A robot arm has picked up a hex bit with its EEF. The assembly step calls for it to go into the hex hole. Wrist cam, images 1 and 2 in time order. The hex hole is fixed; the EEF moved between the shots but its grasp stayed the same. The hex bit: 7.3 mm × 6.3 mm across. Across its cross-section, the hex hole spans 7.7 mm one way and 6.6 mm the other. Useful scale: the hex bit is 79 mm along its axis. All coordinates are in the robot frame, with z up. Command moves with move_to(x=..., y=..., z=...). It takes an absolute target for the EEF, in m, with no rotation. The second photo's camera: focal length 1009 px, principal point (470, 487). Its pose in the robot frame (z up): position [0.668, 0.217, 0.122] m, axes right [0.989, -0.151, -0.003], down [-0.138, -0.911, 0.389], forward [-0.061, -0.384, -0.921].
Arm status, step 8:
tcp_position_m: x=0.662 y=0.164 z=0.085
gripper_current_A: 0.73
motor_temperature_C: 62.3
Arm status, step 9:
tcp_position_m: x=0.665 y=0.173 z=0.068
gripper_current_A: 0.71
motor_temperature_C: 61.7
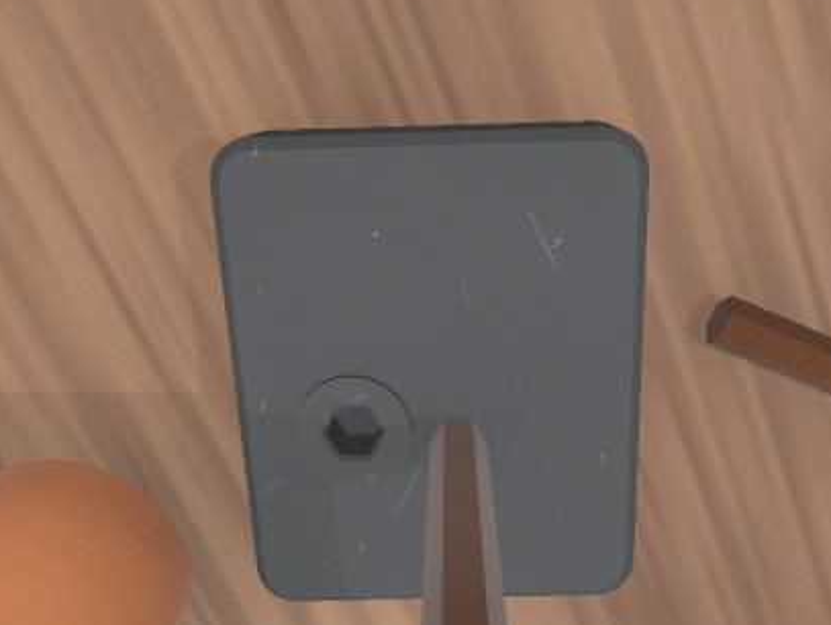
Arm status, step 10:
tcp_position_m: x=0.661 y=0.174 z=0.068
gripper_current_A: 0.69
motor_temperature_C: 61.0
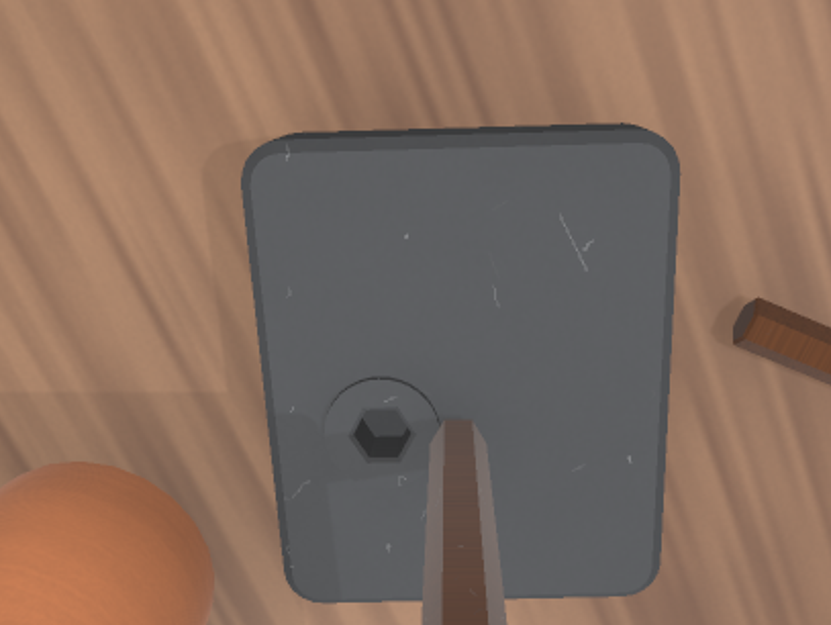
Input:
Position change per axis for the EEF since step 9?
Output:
x=-0.004 y=0.001 z=0.000
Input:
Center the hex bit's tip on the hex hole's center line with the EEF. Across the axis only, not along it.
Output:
move_to(x=0.651, y=0.176, z=0.068)
